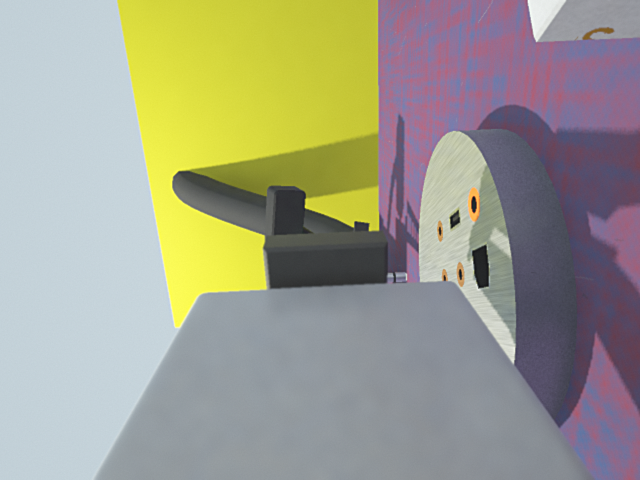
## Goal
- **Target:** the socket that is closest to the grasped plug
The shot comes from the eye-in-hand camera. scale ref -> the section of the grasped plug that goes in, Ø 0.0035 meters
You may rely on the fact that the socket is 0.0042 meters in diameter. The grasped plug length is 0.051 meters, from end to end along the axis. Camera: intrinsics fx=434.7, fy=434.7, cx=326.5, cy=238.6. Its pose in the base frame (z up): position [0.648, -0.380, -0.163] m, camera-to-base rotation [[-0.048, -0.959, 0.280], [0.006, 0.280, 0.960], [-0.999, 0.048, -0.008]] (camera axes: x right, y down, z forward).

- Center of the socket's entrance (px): (460, 274)
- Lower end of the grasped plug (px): (406, 276)
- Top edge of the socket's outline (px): (460, 268)
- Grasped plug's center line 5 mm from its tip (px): (393, 277)
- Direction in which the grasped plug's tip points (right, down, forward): [1.00, -0.05, 0.02]
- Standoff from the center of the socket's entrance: 20 mm
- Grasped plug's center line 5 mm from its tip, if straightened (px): (393, 277)
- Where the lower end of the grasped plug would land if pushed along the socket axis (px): (460, 274)
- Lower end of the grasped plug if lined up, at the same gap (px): (406, 277)
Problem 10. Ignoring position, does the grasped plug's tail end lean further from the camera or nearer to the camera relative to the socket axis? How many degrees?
0.4° nearer
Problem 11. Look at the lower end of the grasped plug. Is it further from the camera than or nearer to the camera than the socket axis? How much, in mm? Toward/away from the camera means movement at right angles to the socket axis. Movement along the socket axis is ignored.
0 mm
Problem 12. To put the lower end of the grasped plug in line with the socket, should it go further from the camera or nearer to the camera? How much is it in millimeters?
0 mm
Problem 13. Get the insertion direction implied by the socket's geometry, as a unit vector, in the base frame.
[0.00, 0.00, -1.00]
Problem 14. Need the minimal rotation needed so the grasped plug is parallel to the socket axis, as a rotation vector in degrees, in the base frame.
[0, 0, 0]
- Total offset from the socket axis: 0 mm
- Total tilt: 0.4°
